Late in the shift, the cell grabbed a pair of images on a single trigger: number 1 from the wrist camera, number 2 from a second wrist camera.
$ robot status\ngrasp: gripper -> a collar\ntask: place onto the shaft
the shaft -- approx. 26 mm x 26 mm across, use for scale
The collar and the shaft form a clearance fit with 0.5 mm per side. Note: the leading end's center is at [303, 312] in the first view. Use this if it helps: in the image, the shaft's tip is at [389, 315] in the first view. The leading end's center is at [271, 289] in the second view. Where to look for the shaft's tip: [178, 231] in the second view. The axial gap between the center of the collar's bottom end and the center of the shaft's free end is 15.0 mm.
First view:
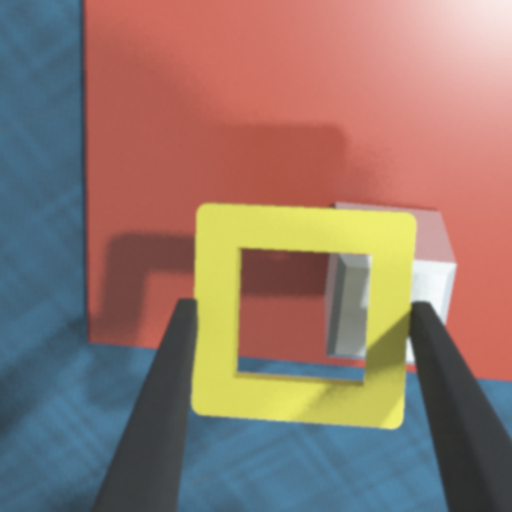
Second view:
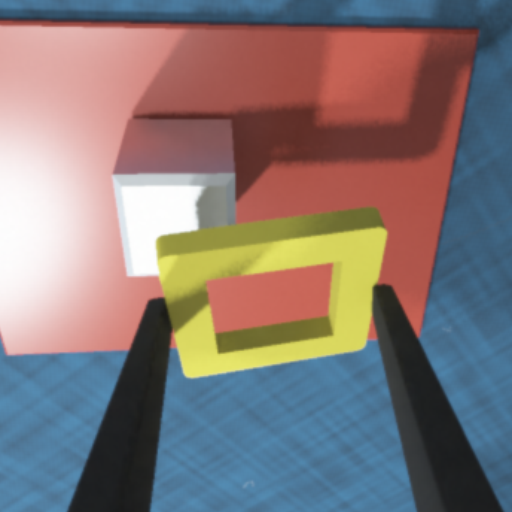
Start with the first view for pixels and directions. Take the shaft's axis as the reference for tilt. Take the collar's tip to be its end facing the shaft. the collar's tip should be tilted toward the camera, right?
yes

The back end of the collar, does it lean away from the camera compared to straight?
No

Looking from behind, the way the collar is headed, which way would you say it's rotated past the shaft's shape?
Counterclockwise.

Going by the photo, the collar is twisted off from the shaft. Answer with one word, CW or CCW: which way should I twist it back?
CW

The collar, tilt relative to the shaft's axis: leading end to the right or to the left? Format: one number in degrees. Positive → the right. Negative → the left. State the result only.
3.1

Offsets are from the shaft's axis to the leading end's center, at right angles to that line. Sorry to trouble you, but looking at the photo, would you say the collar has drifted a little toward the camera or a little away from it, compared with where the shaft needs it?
toward

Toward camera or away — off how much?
9 mm toward the camera.

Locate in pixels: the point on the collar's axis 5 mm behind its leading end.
[300, 316]

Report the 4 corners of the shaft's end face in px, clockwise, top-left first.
[346, 266], [446, 275], [430, 362], [335, 353]

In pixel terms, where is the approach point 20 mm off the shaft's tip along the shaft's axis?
[395, 358]

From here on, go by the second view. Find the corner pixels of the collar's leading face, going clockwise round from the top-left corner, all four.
[152, 234], [379, 204], [358, 329], [183, 357]

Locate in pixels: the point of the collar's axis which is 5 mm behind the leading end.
[275, 307]

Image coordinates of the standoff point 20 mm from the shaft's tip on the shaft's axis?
[174, 281]

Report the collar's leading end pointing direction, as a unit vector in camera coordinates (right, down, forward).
[-0.20, -0.80, 0.56]

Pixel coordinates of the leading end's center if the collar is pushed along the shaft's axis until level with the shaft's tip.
[266, 252]

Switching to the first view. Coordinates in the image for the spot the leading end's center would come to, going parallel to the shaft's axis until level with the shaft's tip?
[304, 282]
